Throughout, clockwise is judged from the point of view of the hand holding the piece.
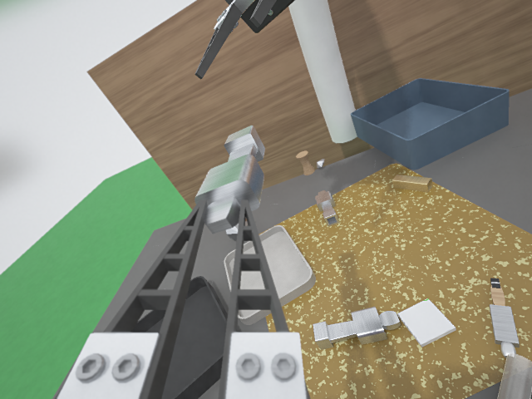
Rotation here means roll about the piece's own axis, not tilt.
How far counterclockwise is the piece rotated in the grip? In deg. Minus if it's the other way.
26
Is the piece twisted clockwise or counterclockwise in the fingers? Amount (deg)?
Counterclockwise, 26 degrees
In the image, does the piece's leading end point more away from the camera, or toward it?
Away
